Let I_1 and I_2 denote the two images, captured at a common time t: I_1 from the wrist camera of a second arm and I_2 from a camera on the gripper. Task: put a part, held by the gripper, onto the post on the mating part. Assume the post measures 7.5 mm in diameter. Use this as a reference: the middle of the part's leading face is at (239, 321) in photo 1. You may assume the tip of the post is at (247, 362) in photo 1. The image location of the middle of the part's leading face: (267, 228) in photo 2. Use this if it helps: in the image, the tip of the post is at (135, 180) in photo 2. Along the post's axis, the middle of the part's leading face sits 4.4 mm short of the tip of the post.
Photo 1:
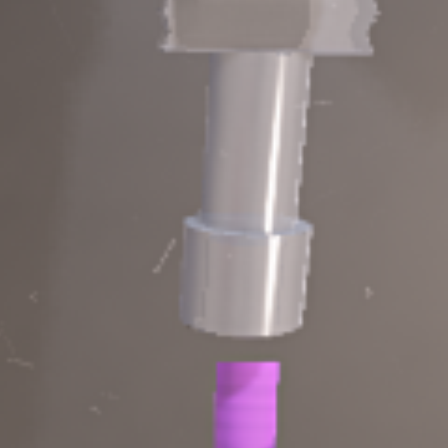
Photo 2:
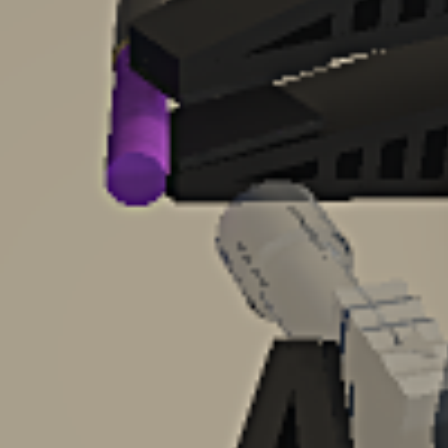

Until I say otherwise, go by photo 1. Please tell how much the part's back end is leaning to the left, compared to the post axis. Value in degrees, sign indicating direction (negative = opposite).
-2.6
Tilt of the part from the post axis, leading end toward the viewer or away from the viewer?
away
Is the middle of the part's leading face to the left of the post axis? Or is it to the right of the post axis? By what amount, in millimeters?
1.0 mm left
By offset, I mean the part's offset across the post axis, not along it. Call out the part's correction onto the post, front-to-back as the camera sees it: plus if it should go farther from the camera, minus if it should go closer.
+16.2 mm
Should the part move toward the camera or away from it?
away
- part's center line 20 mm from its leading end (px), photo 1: (254, 127)
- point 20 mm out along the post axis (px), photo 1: (252, 195)
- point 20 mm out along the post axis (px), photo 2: (130, 273)
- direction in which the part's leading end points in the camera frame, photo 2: [-0.33, -0.59, 0.74]
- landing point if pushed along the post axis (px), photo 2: (265, 209)
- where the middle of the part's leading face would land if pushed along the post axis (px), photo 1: (238, 361)
